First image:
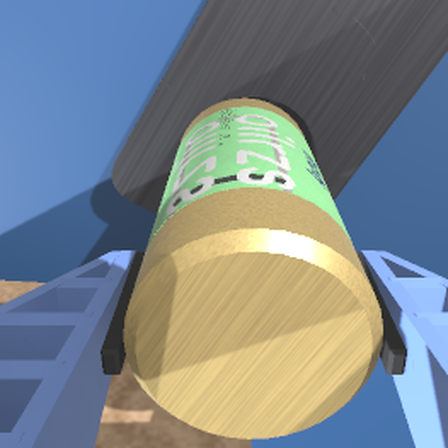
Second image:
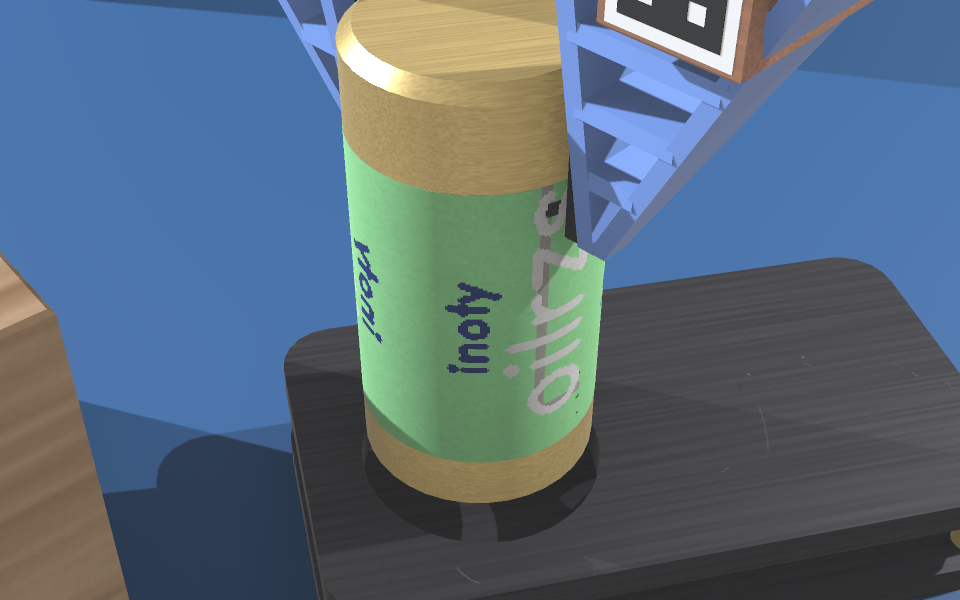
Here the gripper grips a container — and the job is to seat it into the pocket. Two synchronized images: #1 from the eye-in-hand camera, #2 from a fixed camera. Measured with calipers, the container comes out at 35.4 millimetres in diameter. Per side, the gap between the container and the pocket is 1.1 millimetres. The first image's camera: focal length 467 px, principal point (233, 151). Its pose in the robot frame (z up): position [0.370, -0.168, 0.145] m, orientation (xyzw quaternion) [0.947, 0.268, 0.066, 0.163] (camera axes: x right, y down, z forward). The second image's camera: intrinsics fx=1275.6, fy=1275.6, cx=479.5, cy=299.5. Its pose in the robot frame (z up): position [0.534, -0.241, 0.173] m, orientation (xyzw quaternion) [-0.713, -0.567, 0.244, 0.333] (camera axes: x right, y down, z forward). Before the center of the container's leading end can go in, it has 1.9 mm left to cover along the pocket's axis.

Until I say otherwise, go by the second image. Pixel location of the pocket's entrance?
(481, 447)
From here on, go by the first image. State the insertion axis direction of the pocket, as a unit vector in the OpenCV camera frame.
[-0.04, -0.34, 0.94]
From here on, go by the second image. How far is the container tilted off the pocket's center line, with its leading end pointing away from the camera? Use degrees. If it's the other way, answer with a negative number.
-1
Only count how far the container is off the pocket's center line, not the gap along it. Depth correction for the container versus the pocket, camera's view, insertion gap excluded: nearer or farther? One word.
nearer
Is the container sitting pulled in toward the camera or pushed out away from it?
Pushed out away from the camera, 2.8 mm.
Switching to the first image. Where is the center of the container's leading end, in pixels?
(243, 159)
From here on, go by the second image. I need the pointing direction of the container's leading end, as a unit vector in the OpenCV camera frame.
[0.00, 0.77, 0.64]
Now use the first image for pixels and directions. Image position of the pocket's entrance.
(250, 162)
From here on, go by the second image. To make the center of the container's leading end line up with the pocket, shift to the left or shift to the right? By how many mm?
right, 0.6 mm
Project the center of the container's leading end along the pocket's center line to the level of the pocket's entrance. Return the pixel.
(478, 434)
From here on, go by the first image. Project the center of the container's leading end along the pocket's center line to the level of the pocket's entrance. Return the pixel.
(242, 156)
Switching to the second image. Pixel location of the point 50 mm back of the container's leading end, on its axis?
(478, 162)
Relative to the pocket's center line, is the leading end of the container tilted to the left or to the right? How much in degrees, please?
right, 2°
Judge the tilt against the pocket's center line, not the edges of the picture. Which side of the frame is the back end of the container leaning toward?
Left
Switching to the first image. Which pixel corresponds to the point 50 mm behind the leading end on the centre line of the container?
(248, 262)
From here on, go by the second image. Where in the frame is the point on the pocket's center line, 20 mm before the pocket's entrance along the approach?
(485, 355)
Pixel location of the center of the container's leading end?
(478, 426)
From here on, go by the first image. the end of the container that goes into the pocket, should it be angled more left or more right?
left
